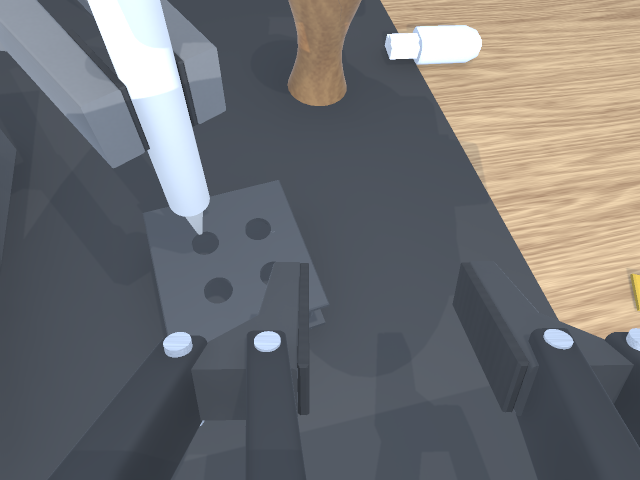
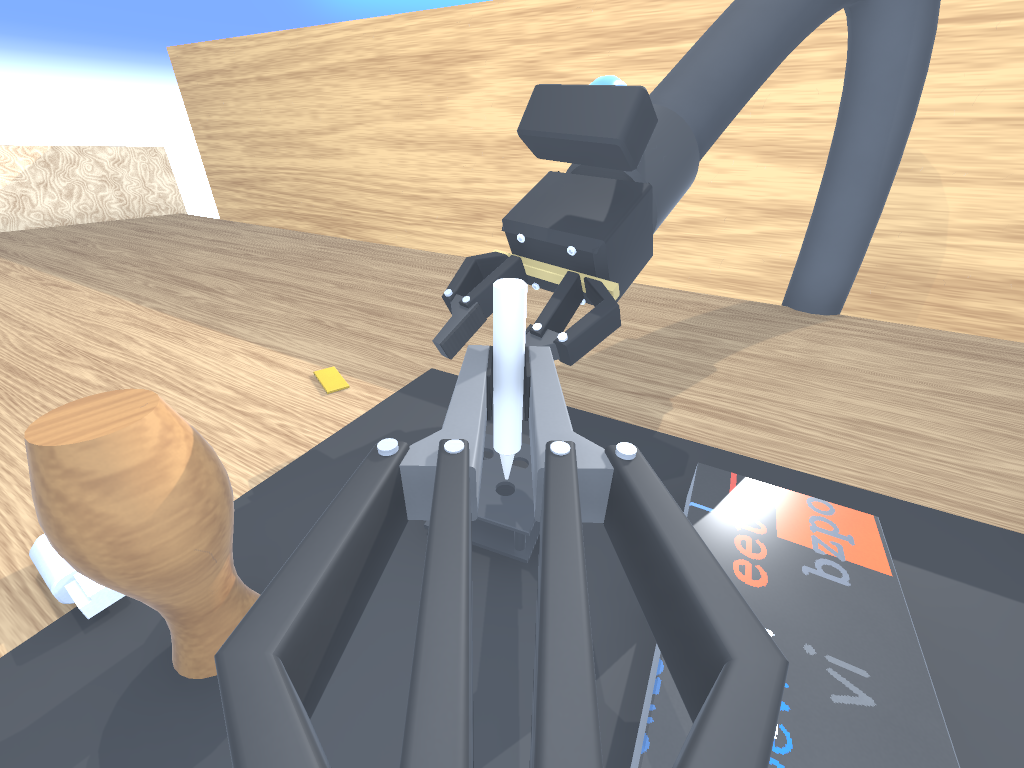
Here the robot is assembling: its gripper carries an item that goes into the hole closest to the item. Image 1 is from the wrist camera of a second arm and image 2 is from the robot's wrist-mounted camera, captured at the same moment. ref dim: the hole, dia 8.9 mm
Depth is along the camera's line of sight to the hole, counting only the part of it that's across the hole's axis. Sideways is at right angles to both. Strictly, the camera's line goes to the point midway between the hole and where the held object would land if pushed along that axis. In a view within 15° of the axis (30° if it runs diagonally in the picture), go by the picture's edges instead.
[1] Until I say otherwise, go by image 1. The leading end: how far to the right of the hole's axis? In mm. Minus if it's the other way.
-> -1

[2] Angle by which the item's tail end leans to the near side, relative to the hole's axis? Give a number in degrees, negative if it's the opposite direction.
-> 0.0

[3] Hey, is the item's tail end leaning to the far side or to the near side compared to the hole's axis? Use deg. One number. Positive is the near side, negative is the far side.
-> 0.0
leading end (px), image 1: (200, 232)
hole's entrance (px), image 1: (205, 243)
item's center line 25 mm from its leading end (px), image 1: (184, 183)
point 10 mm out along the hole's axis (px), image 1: (200, 226)
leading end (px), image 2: (506, 478)
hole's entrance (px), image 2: (505, 488)
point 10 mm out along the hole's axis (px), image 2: (505, 471)
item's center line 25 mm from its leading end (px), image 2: (507, 431)
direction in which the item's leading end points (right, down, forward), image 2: [-0.02, 0.87, 0.50]
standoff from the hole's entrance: 6 mm
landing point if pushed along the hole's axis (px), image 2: (506, 489)
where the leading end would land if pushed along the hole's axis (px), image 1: (203, 242)

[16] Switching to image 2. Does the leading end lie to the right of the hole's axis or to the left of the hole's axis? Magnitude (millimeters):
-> 1 mm right
